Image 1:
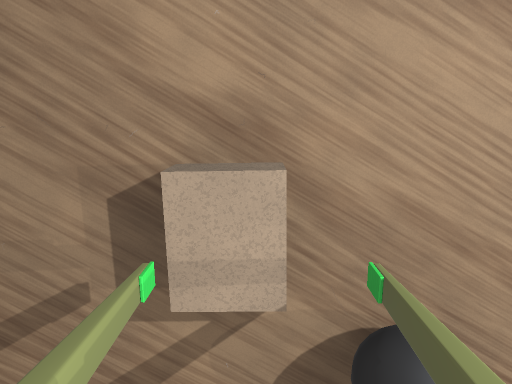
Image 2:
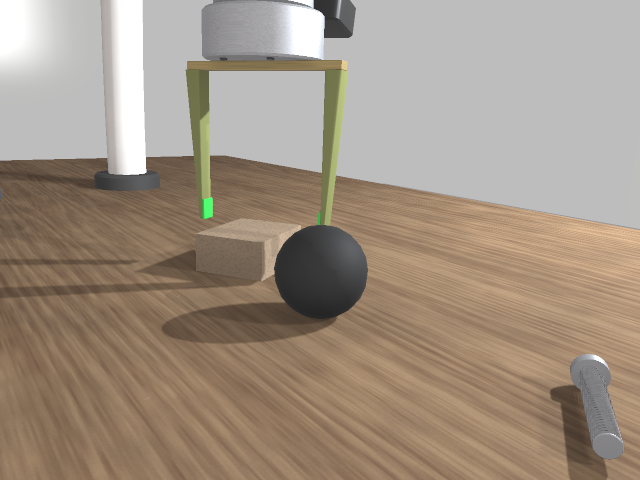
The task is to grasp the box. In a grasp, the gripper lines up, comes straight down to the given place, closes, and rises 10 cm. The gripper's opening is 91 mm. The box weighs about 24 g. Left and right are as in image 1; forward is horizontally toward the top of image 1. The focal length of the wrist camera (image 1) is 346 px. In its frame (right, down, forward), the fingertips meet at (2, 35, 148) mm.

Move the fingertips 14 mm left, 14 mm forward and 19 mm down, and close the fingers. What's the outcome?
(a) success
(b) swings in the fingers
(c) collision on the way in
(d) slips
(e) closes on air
a

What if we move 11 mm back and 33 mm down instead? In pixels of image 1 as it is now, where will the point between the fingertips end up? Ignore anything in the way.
(260, 266)

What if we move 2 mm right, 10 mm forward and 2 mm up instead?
(265, 253)

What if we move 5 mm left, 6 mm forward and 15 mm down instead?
(249, 248)

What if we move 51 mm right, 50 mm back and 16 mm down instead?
(363, 353)

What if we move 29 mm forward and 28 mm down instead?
(260, 192)

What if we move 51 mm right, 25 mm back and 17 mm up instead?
(389, 353)
